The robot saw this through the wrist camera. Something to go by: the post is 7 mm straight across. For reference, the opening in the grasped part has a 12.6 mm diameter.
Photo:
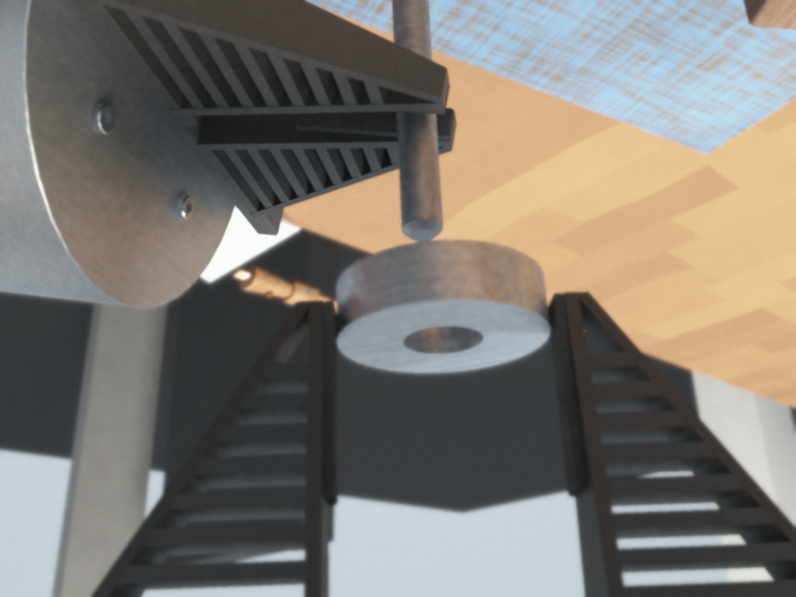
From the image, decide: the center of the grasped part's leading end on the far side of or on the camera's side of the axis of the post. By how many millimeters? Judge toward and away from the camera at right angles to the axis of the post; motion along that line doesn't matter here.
1 mm to the camera's side
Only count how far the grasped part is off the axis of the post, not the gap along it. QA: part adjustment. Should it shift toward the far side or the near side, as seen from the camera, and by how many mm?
Far side, 1 mm
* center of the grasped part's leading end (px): [439, 285]
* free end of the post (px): [422, 235]
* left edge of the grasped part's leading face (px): [337, 291]
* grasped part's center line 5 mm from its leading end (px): [441, 314]
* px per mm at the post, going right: 6.0
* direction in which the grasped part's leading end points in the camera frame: [-0.04, -0.92, 0.39]
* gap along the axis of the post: 10 mm
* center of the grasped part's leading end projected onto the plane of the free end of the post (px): [436, 230]
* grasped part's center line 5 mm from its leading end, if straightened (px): [441, 314]
